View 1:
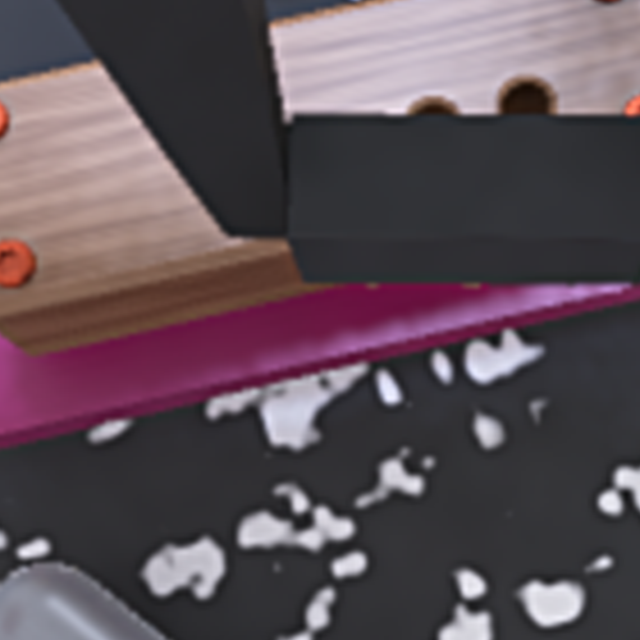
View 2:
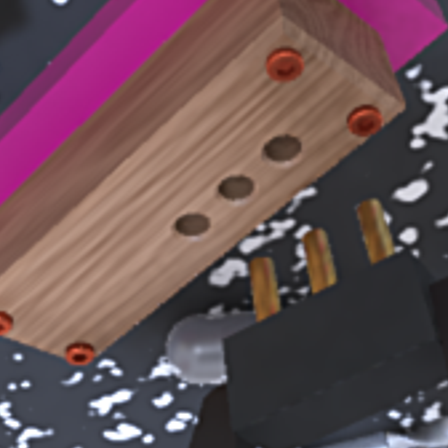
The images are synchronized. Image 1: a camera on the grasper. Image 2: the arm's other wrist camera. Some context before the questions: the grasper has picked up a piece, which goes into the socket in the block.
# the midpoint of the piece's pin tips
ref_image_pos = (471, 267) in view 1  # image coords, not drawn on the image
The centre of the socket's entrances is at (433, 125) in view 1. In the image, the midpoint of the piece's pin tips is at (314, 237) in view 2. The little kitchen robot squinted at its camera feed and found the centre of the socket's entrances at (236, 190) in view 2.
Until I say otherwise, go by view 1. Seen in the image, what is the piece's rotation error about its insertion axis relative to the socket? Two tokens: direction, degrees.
clockwise 14
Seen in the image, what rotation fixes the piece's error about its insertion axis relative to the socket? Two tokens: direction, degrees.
anticlockwise 14
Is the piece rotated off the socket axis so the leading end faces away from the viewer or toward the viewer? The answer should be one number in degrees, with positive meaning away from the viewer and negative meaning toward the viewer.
0
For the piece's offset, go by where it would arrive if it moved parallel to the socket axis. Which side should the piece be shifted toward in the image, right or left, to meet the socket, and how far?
Left, 4.0 mm
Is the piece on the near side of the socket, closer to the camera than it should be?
Yes
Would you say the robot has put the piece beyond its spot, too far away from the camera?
No
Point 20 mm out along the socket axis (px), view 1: (428, 60)
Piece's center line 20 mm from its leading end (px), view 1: (473, 218)
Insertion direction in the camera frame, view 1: [0.01, 0.20, 0.98]
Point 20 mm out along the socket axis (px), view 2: (248, 281)
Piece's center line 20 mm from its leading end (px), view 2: (333, 326)
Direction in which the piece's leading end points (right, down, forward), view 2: [-0.16, -0.66, 0.73]
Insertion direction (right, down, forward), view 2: [-0.15, -0.67, 0.73]
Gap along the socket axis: 1.3 mm
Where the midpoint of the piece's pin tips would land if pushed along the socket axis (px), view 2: (313, 231)
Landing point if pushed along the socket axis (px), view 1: (471, 270)
